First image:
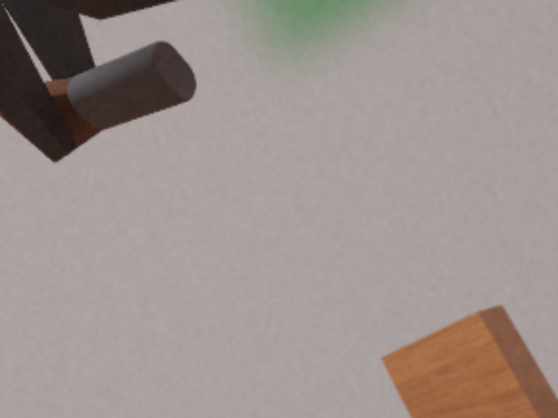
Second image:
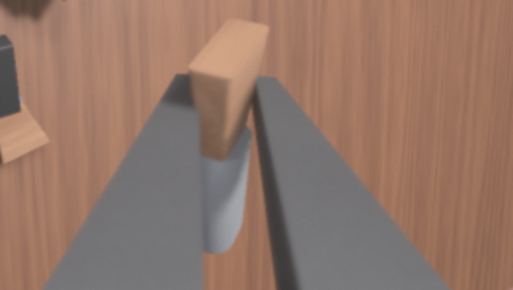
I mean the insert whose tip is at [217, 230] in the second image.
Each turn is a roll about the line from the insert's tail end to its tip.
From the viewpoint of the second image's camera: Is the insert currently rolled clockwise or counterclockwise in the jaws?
Clockwise
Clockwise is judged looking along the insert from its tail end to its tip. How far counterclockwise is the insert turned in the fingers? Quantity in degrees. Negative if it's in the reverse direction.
-22.3
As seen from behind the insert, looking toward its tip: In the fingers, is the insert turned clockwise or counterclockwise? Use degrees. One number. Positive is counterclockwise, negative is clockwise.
-22.3
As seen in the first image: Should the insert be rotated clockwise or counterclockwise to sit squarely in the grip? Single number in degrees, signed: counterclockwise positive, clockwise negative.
-22.3
